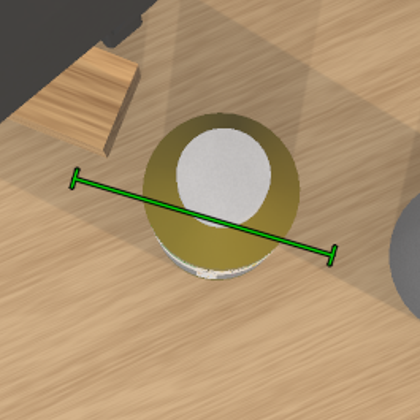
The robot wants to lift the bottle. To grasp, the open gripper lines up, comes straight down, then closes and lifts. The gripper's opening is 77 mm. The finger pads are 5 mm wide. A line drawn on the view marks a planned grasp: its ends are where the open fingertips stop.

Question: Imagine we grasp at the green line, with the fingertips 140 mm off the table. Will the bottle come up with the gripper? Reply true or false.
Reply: false
